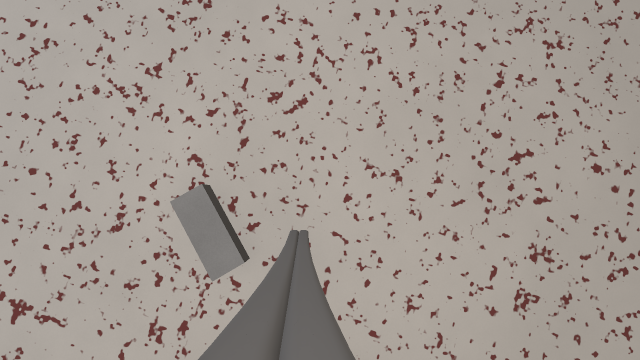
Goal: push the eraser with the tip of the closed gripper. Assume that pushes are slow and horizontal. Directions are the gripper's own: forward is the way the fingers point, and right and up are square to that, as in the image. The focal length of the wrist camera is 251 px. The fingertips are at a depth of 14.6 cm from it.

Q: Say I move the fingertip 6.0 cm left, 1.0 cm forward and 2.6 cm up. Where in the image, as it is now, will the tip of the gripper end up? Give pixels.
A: (197, 188)

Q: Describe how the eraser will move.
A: It slides, and turns counterclockwise by about 20° (seen from above).

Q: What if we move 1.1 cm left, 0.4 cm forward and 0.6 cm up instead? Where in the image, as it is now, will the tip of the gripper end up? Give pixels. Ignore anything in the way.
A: (280, 225)
